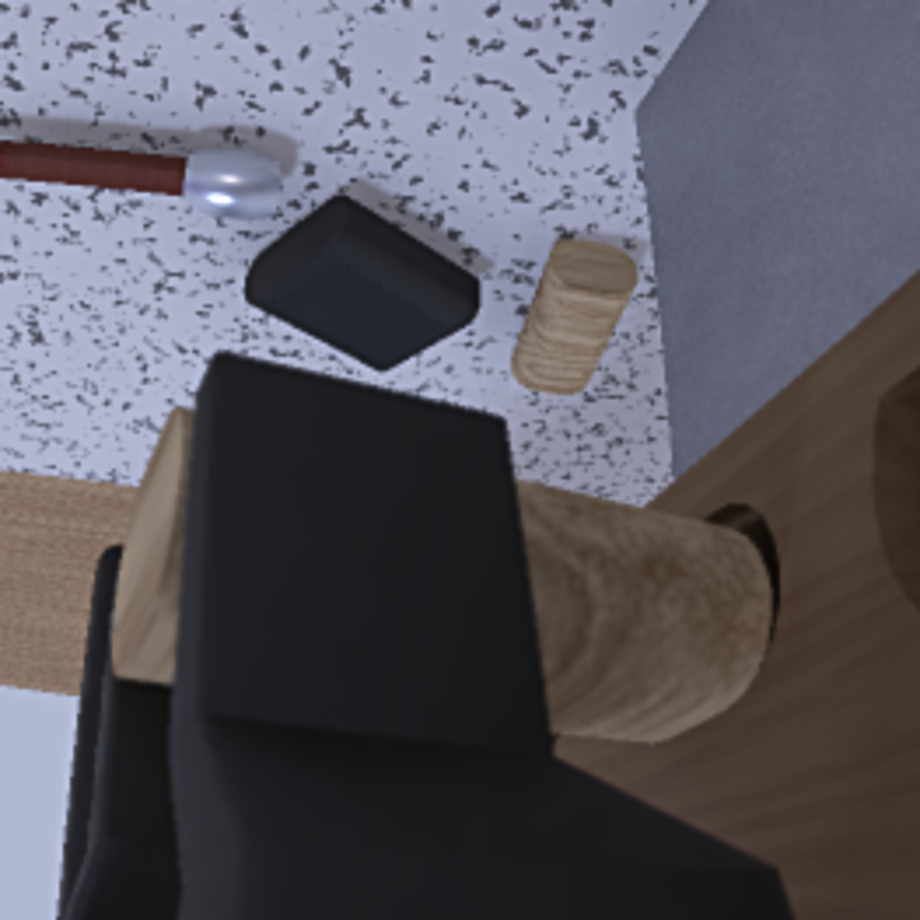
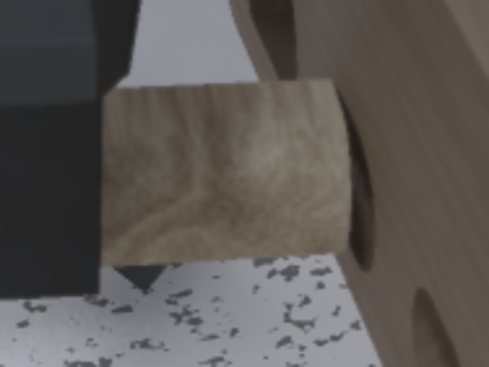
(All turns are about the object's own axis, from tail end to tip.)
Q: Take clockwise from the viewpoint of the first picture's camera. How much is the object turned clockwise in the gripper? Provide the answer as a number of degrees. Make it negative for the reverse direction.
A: 0
